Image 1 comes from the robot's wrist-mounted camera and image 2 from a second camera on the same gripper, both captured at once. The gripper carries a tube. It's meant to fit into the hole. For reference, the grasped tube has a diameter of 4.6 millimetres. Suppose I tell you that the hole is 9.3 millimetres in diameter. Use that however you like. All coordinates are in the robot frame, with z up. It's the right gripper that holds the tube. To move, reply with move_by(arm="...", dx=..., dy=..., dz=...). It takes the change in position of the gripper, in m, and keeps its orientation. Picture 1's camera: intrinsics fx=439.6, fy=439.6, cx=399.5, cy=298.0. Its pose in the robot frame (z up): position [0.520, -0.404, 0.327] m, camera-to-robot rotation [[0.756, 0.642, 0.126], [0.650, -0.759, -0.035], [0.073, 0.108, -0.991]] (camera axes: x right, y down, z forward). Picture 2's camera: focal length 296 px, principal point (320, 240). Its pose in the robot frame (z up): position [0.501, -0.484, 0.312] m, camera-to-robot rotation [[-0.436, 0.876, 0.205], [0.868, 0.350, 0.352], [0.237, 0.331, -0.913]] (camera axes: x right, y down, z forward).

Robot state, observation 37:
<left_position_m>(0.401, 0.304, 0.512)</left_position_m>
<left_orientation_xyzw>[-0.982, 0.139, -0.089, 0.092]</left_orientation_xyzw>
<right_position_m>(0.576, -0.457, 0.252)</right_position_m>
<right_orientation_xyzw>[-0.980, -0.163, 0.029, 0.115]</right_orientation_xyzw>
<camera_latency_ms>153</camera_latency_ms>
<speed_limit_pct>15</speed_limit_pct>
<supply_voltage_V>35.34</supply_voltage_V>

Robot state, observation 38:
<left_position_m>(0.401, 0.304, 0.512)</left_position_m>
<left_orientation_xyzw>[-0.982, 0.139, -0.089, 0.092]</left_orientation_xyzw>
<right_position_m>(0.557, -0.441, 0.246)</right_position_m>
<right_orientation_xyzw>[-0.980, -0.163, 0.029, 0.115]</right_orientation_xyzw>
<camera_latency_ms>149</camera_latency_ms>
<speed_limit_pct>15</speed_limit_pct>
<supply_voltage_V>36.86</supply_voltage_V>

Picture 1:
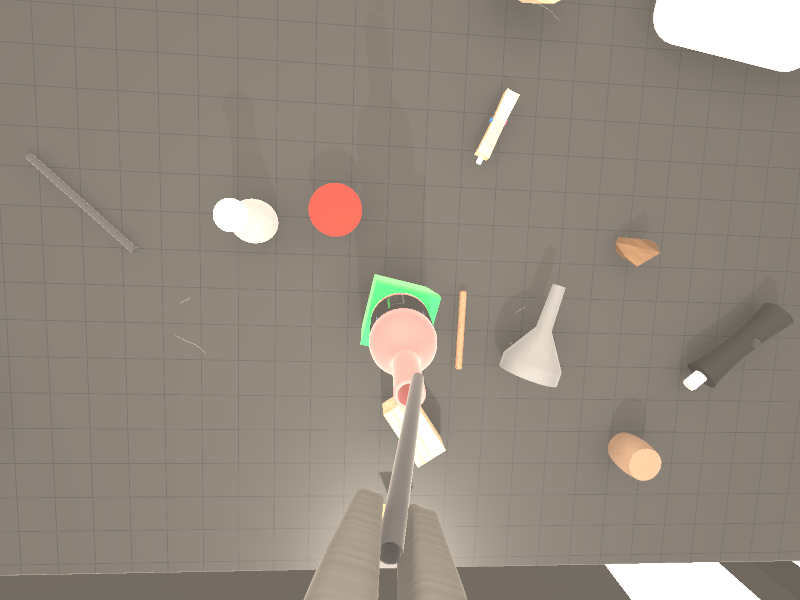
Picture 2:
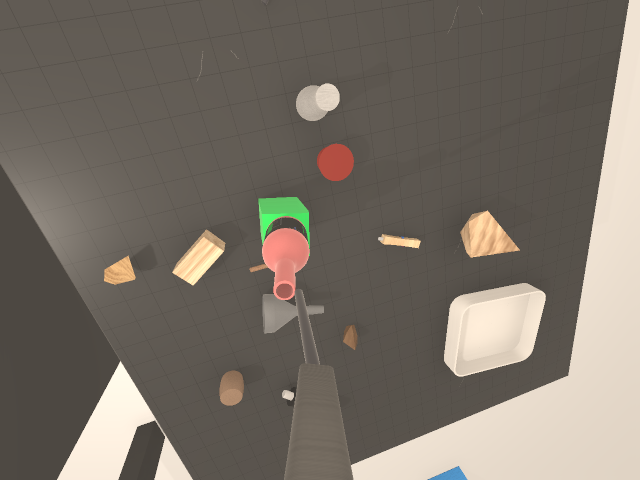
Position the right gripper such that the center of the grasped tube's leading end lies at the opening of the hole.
move_by(arm="right", dx=0.002, dy=-0.007, dz=-0.002)

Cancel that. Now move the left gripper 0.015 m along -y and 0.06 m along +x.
move_by(arm="left", dx=0.060, dy=-0.015, dz=0.000)

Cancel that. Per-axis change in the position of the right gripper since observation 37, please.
(-0.019, 0.016, -0.006)
